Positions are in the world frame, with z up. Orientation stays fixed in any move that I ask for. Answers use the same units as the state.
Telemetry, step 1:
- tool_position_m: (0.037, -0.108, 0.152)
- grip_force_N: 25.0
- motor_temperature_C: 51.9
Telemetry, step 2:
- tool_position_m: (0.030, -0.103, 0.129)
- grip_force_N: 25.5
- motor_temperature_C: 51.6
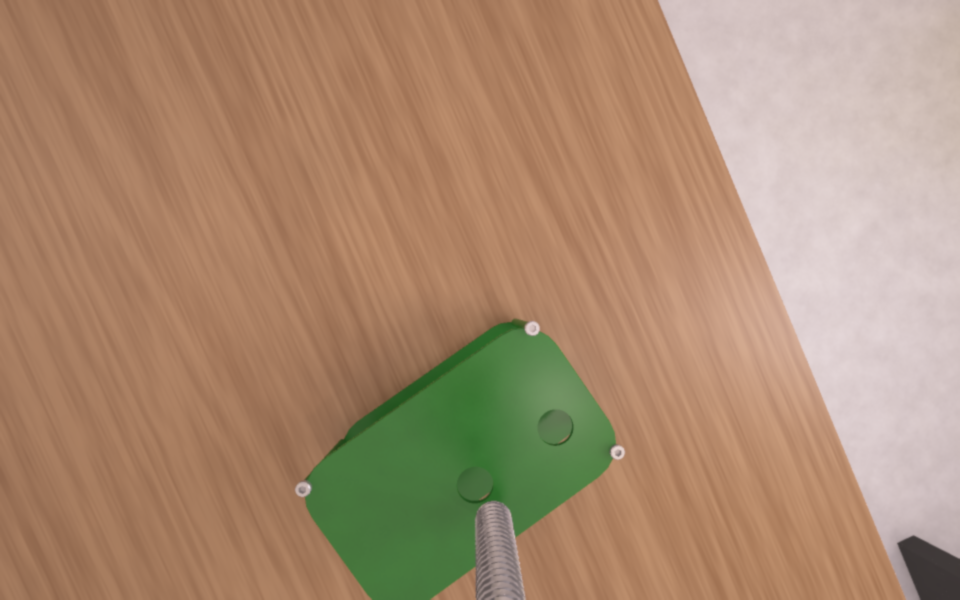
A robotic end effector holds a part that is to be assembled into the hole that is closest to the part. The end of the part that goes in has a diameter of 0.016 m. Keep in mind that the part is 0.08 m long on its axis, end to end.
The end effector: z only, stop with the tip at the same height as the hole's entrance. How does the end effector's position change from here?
(0.000, 0.000, -0.009)
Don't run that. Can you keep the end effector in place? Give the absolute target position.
(0.030, -0.103, 0.129)
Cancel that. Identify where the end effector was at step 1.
(0.037, -0.108, 0.152)
